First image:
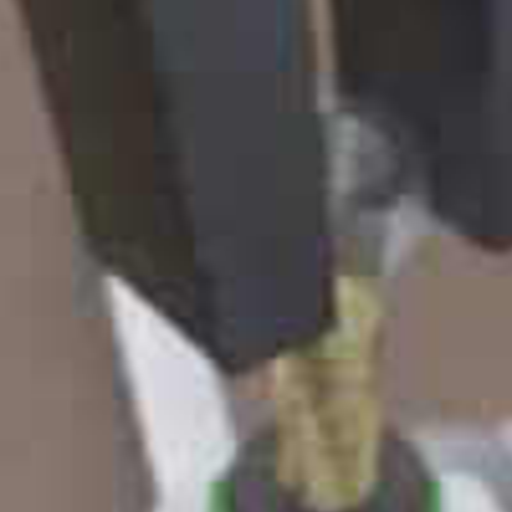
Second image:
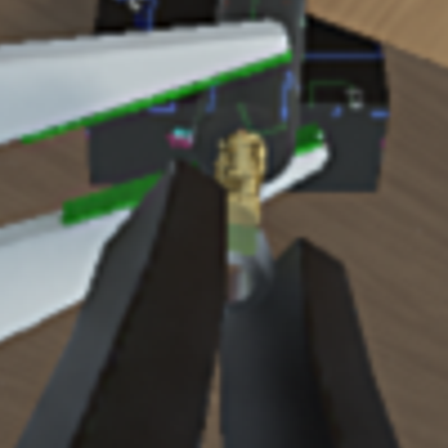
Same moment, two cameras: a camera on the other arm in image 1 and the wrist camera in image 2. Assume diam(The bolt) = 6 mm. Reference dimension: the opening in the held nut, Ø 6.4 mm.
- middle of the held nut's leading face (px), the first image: (329, 223)
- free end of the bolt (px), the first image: (329, 306)
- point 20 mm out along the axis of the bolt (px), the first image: (331, 19)
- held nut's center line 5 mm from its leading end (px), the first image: (334, 155)
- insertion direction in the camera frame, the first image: [-0.01, 0.68, 0.73]
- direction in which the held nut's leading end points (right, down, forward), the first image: [-0.05, 0.66, 0.75]
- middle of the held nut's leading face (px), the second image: (228, 252)
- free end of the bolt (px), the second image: (233, 219)
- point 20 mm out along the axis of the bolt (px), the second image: (217, 332)
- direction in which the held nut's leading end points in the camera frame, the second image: [0.10, -0.44, 0.89]
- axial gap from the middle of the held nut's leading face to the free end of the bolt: 6.3 mm
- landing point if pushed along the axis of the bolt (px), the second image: (233, 219)
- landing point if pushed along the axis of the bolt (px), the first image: (328, 306)
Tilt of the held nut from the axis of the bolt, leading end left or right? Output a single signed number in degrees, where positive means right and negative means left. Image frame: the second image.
1
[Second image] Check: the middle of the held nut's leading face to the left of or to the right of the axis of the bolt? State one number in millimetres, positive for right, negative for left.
0.0
